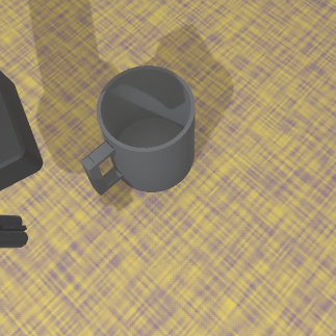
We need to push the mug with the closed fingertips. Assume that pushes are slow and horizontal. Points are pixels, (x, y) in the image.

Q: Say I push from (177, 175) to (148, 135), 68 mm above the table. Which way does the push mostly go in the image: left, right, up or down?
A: up

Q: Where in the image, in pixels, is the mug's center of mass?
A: (145, 139)

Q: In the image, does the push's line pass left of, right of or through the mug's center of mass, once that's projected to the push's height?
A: Through it

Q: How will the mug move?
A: It slides along with almost no turn.
